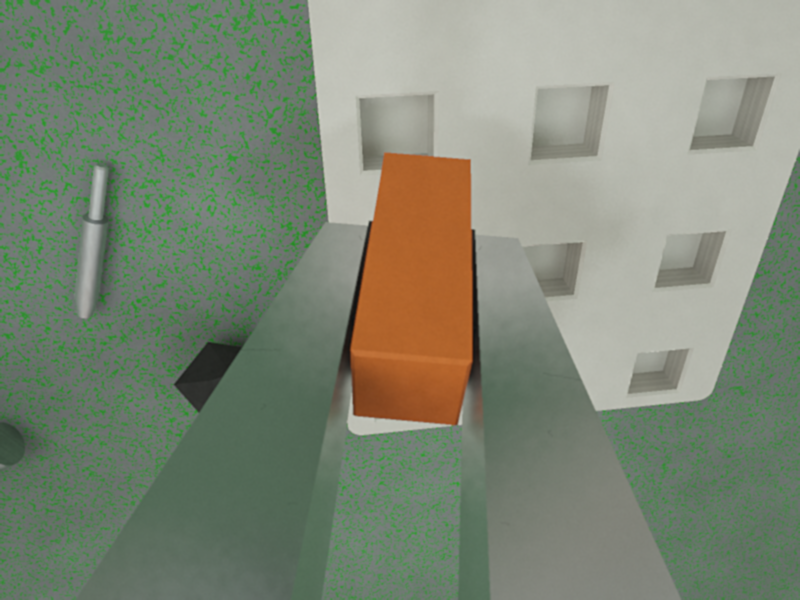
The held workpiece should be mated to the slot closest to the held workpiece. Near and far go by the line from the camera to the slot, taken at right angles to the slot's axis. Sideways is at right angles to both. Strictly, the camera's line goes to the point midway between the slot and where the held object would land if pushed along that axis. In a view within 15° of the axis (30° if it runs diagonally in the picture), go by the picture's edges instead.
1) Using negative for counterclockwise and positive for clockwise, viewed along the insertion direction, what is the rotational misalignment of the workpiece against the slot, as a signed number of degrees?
+3°
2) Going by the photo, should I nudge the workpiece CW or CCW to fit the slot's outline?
Nudge it 3° CCW.
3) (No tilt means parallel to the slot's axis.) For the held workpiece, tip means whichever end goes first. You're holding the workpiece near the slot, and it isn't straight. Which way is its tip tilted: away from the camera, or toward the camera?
toward
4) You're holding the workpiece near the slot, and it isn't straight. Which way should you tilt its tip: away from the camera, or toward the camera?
away
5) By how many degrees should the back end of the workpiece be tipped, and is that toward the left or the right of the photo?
15°, toward the right.
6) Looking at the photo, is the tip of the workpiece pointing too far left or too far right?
It's pointing too far right.
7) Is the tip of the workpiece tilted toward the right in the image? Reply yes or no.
yes
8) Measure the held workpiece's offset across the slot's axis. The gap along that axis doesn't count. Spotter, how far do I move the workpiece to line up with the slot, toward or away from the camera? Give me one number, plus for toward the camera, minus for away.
-3 mm
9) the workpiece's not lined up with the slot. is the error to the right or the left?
to the right
